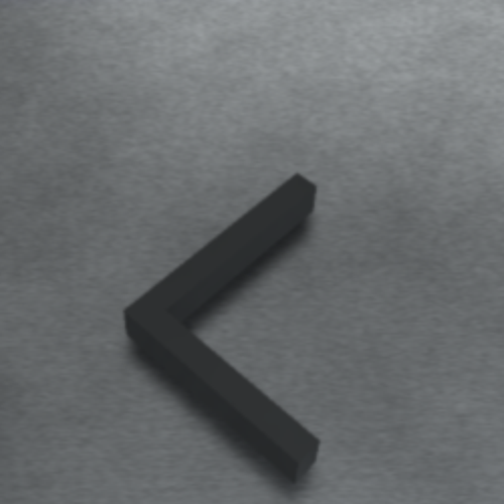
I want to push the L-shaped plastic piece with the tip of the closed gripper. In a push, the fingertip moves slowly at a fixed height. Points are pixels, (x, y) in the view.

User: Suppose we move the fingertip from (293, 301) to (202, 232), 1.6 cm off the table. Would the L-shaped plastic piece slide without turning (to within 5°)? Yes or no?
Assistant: No

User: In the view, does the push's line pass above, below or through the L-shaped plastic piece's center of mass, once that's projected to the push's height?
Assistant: Above it

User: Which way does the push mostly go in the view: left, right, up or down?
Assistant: left
